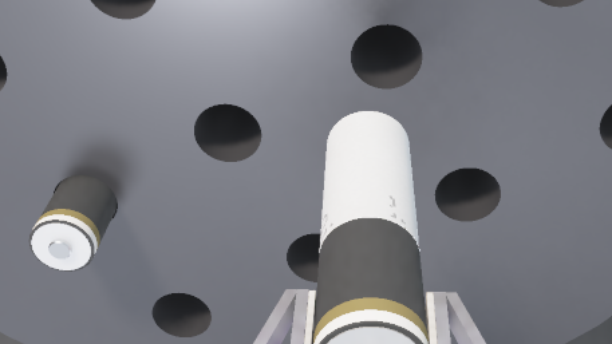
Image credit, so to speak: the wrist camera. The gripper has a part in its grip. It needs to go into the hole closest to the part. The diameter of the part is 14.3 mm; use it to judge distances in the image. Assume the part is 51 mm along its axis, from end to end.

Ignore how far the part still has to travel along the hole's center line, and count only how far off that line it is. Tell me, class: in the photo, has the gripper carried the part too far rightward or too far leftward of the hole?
It has carried it too far leftward.
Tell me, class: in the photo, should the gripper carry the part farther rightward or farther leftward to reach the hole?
It should carry it farther rightward.
